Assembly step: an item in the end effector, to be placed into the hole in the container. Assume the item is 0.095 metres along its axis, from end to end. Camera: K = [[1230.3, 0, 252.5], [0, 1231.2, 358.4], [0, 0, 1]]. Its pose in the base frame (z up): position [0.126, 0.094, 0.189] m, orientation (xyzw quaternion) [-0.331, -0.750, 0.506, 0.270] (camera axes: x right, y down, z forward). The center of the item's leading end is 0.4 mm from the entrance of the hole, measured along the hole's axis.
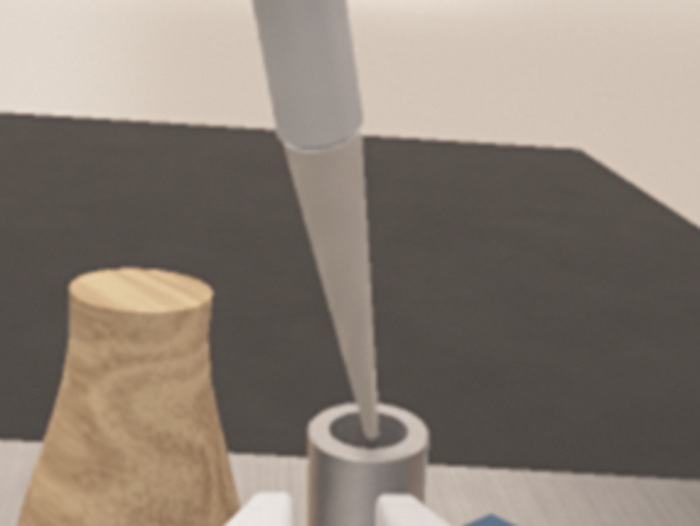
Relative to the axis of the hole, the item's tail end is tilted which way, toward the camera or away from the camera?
Toward
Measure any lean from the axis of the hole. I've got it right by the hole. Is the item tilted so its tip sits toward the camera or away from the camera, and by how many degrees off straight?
Tip away from the camera, 14.5°
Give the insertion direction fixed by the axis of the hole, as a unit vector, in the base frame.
[-0.11, 0.00, -0.99]
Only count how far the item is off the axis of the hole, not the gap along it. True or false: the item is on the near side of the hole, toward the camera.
True
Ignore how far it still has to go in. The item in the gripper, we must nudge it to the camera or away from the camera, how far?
Away from the camera, 2.2 mm.
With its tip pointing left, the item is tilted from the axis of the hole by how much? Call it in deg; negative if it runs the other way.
-8.9
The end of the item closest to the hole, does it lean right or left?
It leans right.
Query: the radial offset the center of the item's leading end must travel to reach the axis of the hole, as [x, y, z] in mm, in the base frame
[-1.5, -1.7, 0.2]
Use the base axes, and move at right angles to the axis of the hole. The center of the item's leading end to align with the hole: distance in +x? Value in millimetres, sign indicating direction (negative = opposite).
-1.5
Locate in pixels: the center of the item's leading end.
(372, 434)
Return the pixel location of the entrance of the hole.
(368, 429)
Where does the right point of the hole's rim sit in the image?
(408, 431)
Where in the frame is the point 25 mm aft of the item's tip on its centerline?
(350, 304)
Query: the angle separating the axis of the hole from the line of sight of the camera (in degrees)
61.7
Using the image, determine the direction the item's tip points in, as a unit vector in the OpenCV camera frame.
[0.18, 0.77, 0.61]
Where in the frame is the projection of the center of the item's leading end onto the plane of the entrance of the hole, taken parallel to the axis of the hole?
(372, 436)
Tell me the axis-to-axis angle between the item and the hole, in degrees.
17.0
